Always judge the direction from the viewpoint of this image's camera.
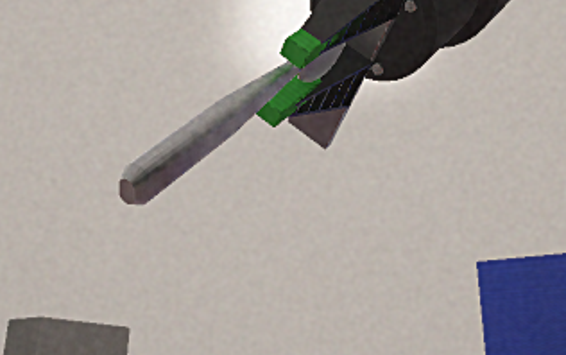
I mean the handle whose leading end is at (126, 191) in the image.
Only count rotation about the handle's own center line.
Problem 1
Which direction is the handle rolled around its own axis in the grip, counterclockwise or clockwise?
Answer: counterclockwise

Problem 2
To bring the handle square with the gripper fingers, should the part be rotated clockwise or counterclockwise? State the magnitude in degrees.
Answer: clockwise, 19°
